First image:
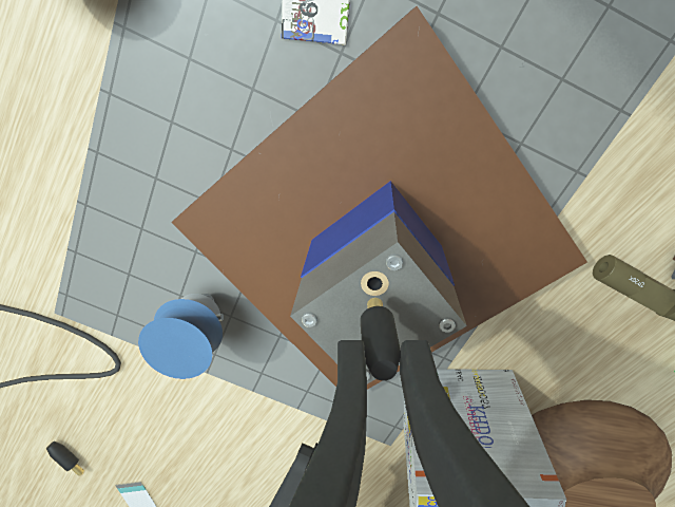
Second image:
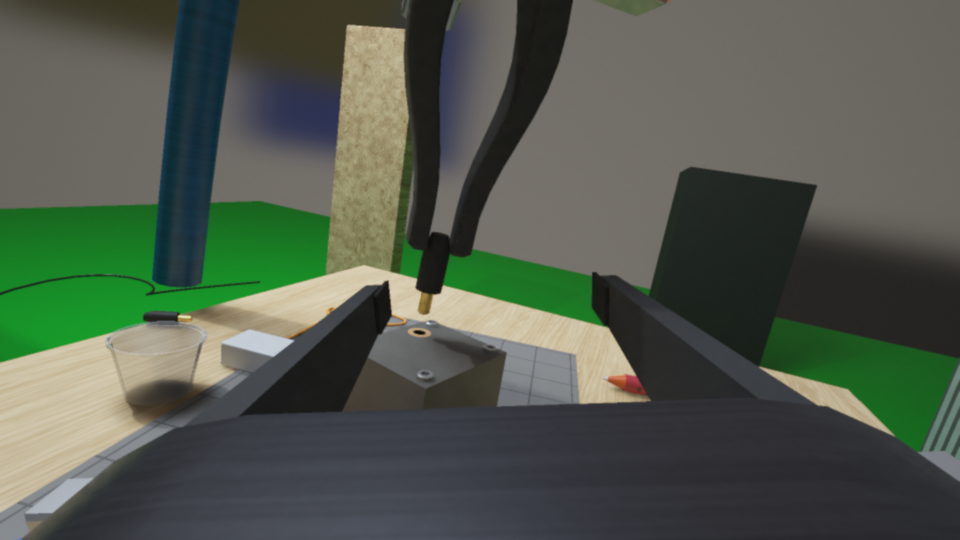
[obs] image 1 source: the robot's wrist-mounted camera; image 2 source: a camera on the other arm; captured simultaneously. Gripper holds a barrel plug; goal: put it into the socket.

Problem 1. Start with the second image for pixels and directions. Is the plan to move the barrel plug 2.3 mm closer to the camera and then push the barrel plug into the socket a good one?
Not yet. That move goes the wrong way. Swing the barrel plug's back end 4° left, pivoting on its tip. Move the barrel plug 2.3 mm farther from the camera. Then slide it straight in.
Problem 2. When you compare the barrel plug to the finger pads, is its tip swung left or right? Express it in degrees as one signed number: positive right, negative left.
0
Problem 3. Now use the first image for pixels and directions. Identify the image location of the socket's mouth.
[374, 283]
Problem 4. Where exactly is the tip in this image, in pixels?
[374, 302]
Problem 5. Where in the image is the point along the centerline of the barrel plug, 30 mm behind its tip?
[382, 356]
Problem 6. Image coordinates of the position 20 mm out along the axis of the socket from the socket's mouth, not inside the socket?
[374, 312]
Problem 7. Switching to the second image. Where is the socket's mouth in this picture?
[419, 332]
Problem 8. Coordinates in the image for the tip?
[423, 313]
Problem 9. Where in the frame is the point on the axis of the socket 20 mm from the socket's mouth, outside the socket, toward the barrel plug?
[425, 290]
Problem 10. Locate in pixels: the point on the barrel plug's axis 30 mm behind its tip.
[437, 248]
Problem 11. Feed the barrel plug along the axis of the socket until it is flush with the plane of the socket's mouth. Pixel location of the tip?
[420, 334]
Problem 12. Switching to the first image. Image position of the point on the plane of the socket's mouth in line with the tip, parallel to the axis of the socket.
[374, 289]
